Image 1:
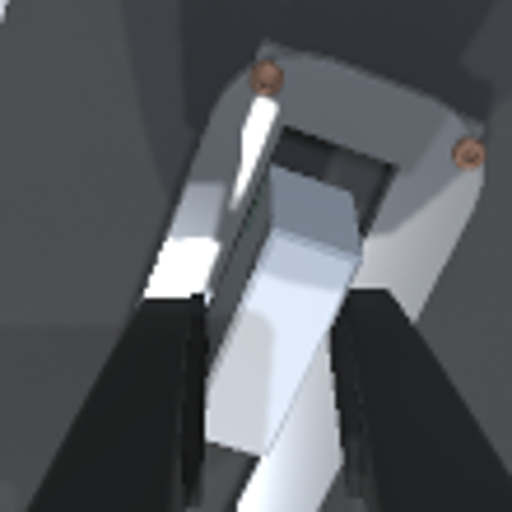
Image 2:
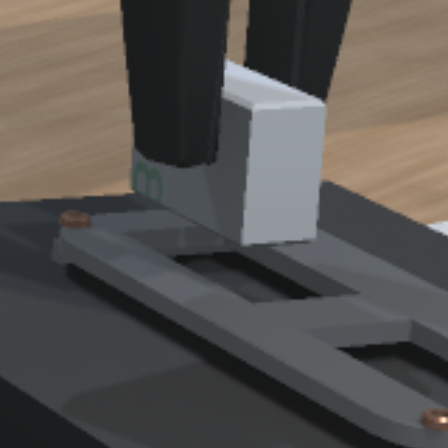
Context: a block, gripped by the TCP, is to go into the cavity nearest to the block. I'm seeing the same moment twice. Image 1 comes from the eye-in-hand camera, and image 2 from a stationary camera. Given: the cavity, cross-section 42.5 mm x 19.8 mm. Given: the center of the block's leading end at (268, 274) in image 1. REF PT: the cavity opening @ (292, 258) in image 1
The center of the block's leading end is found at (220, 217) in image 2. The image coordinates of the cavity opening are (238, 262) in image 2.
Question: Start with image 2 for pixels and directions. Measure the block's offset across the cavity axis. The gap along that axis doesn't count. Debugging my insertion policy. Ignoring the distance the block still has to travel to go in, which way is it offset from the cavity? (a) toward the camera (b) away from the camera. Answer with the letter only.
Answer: a
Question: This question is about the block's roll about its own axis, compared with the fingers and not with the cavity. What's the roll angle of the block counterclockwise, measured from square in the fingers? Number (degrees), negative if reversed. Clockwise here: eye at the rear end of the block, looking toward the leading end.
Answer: -23
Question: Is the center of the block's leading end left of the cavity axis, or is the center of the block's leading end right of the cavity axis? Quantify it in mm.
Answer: 3.5 mm left
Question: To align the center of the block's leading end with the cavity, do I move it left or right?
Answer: right
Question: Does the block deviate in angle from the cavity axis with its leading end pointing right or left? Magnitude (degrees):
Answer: 0°
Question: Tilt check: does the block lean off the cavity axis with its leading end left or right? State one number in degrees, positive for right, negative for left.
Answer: 0
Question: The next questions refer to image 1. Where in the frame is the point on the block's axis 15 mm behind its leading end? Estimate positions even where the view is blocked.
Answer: (269, 323)
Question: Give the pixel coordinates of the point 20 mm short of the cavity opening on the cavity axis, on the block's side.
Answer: (297, 321)
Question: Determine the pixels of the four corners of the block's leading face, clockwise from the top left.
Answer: (273, 168), (344, 193), (263, 370), (197, 350)
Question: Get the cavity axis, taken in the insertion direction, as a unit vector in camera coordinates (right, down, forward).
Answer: [-0.06, -0.48, 0.87]
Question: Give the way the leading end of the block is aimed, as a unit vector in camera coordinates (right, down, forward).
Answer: [-0.06, -0.48, 0.87]
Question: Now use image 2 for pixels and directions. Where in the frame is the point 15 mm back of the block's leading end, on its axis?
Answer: (227, 125)
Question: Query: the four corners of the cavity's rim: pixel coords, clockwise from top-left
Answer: (120, 232), (225, 224), (362, 294), (252, 303)
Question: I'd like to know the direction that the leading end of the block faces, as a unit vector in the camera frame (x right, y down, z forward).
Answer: [-0.04, 0.95, 0.30]
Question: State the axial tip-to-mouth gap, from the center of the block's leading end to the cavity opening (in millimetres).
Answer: 7.7
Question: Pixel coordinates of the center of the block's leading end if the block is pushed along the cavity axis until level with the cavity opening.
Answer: (216, 264)
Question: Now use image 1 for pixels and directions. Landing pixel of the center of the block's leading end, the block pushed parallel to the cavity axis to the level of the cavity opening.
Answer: (267, 251)
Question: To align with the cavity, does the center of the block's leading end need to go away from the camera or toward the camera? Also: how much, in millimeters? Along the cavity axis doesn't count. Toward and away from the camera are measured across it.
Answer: 1.5 mm away
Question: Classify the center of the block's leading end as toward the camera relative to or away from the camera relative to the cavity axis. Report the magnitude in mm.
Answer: 1.5 mm toward
